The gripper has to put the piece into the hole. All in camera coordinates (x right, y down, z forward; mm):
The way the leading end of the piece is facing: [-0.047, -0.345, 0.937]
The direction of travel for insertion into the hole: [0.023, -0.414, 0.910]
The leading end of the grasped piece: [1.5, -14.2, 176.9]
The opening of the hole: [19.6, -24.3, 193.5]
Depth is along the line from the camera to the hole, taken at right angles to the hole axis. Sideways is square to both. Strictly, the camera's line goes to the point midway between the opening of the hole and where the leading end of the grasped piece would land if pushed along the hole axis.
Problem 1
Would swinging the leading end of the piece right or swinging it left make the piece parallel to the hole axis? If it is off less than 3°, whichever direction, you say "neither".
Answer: right
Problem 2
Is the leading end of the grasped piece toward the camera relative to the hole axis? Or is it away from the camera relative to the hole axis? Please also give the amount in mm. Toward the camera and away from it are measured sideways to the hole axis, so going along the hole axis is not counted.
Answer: away, 0.4 mm
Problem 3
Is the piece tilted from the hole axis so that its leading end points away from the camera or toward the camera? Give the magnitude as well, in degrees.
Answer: away, 4°
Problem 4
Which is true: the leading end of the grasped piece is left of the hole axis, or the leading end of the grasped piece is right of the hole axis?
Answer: left
